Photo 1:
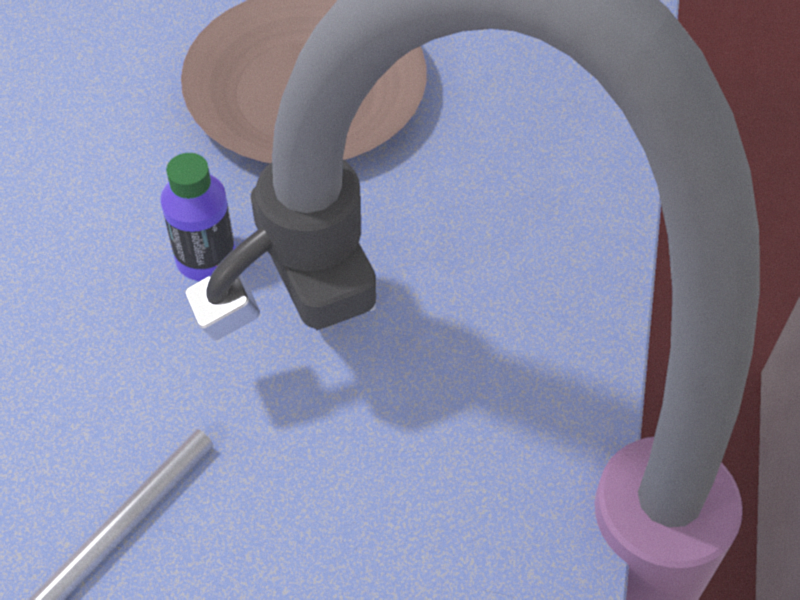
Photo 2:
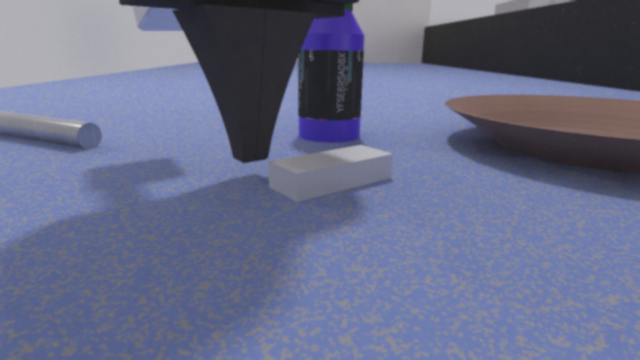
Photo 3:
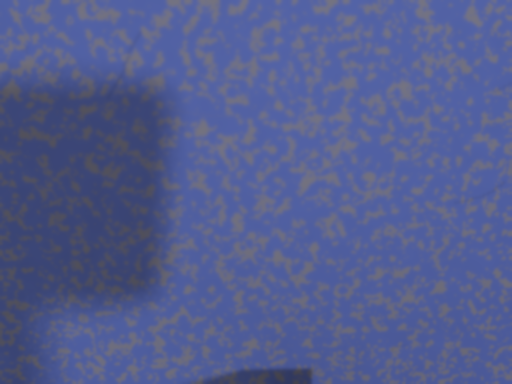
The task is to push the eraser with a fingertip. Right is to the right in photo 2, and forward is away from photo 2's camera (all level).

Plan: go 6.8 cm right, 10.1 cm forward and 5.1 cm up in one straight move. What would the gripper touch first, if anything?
The bottle
